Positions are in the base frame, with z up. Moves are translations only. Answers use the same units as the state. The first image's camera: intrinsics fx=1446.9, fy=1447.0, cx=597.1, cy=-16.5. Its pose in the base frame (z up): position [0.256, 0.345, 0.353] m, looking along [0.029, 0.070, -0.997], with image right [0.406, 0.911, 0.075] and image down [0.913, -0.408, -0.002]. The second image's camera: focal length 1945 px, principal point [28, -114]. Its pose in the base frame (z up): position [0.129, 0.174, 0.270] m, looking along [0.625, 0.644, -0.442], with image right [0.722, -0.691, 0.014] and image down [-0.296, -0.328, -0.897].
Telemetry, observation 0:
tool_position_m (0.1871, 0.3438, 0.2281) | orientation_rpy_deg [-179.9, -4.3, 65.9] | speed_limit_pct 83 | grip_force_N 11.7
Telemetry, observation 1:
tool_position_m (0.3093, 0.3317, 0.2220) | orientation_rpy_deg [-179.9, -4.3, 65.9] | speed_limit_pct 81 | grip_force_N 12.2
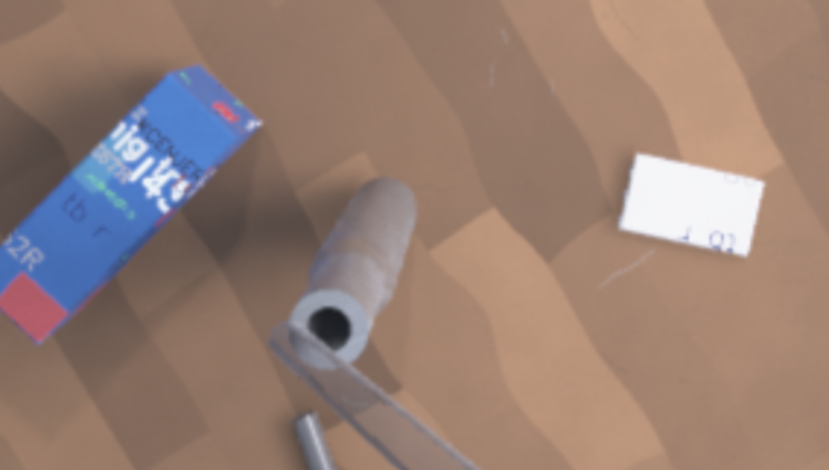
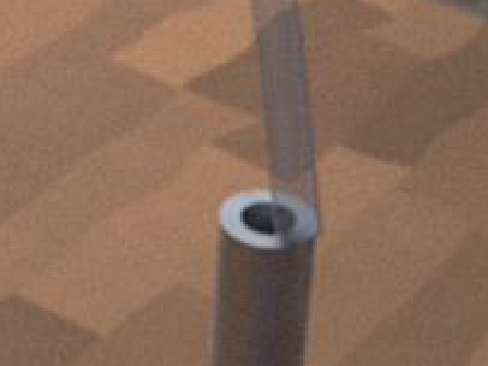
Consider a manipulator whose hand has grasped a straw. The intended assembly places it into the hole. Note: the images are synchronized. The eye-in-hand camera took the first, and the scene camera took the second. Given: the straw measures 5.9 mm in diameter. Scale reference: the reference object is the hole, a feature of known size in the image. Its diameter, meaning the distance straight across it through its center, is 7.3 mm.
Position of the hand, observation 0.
(0.1871, 0.3438, 0.2281)

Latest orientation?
[-179.9, -4.3, 65.9]

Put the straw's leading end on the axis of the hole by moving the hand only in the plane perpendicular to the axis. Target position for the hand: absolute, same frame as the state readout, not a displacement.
(0.3108, 0.3378, 0.2220)
